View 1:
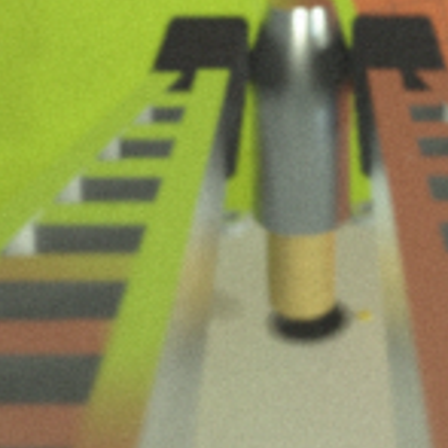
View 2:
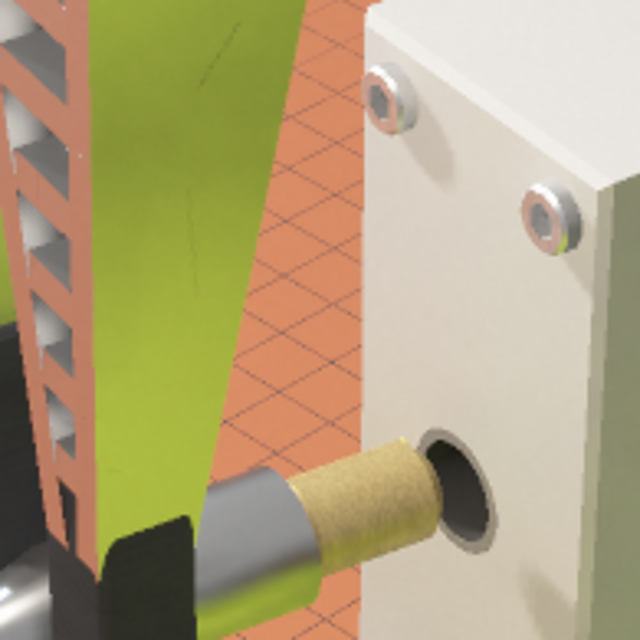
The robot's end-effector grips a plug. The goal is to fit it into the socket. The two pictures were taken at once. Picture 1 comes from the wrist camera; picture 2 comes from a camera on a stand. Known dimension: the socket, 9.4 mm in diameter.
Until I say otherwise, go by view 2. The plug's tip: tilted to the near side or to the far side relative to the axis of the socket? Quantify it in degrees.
Near side, 3.0°
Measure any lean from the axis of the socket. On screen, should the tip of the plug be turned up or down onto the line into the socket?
up
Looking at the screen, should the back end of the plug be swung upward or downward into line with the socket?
downward
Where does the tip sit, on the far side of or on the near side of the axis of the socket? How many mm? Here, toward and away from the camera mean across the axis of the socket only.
Near side, 2 mm
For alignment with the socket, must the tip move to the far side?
Yes
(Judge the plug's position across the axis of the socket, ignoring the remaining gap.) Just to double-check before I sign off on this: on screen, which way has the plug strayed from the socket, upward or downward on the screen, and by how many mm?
Upward, 2 mm
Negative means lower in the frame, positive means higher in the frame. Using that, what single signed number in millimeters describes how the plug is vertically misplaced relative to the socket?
+2 mm
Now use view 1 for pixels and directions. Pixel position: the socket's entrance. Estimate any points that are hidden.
(309, 320)
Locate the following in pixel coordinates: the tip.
(301, 306)
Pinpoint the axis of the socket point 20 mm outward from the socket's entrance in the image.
(297, 187)
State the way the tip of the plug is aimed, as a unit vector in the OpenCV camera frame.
[0.00, 0.95, 0.31]
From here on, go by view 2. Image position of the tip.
(424, 485)
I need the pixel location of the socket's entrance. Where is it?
(456, 491)
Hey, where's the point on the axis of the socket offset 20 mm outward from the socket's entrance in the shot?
(265, 572)
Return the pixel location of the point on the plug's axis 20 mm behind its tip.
(221, 558)
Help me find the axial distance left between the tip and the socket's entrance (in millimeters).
4 mm
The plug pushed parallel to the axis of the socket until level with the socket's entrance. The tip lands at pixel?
(461, 468)
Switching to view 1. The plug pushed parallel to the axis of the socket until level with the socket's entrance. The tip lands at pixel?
(303, 332)
